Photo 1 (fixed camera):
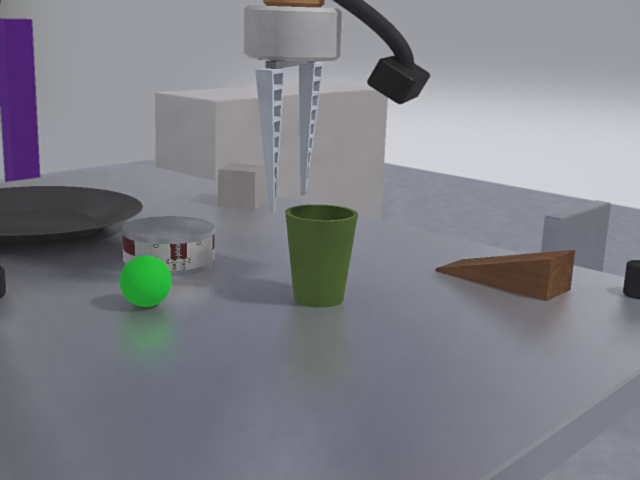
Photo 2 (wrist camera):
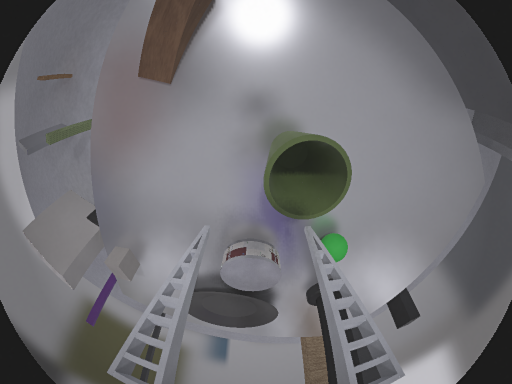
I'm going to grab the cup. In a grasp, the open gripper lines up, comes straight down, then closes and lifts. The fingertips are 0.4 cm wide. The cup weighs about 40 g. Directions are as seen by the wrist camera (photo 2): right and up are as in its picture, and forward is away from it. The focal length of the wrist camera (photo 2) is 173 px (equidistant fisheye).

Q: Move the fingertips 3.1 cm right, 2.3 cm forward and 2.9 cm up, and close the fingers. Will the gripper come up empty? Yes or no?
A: Yes

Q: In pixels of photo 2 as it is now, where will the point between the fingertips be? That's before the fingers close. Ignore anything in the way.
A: [292, 191]

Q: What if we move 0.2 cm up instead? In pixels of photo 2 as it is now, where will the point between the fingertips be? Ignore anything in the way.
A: [257, 225]

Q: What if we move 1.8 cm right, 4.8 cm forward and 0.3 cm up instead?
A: [274, 216]

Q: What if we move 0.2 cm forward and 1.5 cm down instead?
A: [257, 246]

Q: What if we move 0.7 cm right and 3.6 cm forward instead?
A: [264, 221]

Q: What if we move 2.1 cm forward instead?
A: [257, 223]

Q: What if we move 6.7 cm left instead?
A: [175, 226]

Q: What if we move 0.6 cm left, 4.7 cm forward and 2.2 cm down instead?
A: [251, 239]
